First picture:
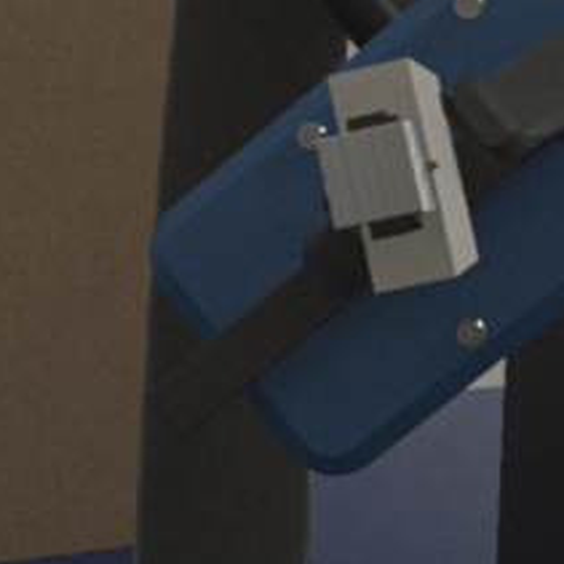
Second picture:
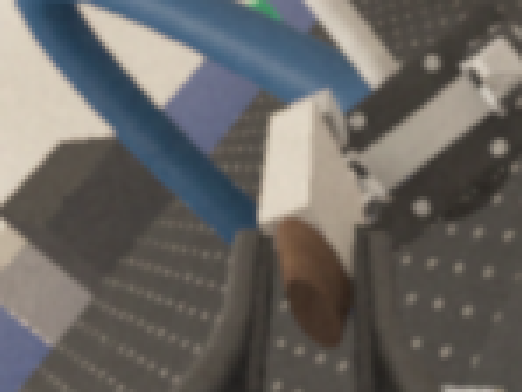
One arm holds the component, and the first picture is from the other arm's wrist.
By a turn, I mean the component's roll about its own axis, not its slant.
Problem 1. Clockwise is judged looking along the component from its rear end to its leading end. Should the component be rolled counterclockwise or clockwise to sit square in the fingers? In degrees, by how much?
Clockwise, 27°

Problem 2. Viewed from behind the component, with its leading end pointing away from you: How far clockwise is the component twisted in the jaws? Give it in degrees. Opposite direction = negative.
-27
